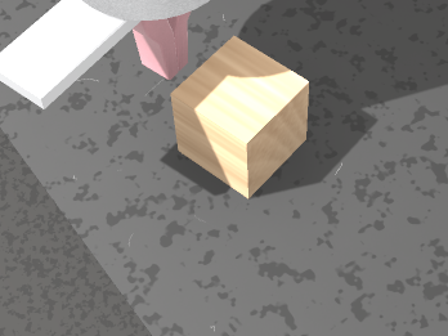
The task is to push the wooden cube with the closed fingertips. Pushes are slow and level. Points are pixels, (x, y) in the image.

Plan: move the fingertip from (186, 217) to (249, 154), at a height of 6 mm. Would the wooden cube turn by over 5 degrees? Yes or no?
Yes
